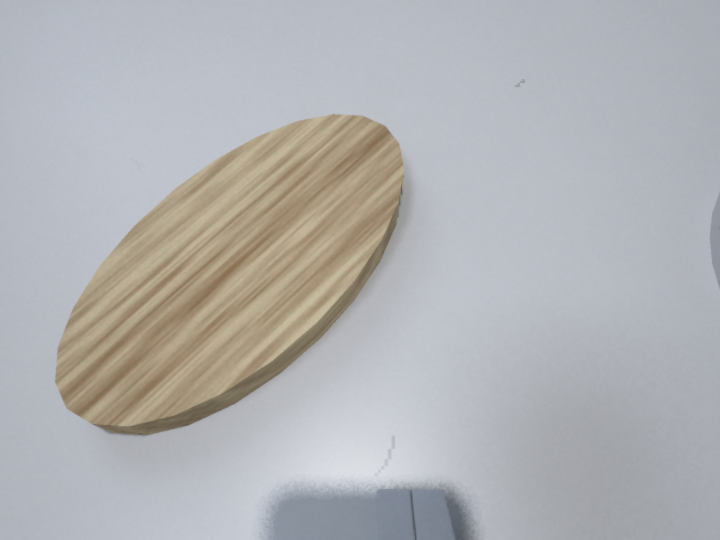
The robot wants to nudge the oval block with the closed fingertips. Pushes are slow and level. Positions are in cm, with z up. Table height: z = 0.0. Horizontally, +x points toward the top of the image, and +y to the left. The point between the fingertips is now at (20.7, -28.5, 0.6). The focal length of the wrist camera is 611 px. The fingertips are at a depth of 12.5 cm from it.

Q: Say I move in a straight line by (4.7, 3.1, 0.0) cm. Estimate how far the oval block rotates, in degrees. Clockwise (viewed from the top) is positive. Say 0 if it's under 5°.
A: 0

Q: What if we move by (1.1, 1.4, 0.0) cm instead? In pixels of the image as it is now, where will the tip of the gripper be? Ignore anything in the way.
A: (344, 455)

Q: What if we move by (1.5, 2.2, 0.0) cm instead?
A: (306, 438)

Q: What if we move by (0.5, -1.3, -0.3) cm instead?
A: (466, 485)
